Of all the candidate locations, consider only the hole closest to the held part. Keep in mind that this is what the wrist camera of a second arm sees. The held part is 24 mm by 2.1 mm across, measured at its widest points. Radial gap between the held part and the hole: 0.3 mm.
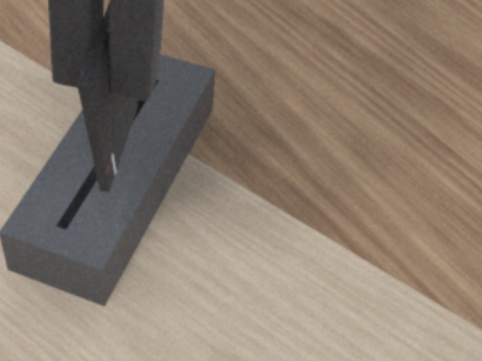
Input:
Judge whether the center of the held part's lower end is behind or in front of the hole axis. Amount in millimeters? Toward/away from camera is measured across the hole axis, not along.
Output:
4 mm in front

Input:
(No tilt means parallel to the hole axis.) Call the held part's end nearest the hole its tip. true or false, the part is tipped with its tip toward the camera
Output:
false

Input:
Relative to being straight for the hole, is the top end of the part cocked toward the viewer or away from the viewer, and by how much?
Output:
Toward the viewer, 3°

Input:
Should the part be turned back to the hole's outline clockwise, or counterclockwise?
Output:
clockwise

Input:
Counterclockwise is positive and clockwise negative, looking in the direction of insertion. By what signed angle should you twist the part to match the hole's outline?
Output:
-10°

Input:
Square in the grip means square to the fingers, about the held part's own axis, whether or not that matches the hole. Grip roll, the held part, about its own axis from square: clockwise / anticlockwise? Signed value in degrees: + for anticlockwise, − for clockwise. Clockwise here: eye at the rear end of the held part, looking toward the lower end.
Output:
0

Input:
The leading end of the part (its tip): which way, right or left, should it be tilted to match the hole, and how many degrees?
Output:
Left, 5°
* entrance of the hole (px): [84, 189]
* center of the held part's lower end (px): [119, 147]
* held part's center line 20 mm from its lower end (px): [108, 82]
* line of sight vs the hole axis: 40 deg
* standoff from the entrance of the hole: 18 mm
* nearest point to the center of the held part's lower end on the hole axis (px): [79, 135]
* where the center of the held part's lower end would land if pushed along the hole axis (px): [122, 201]
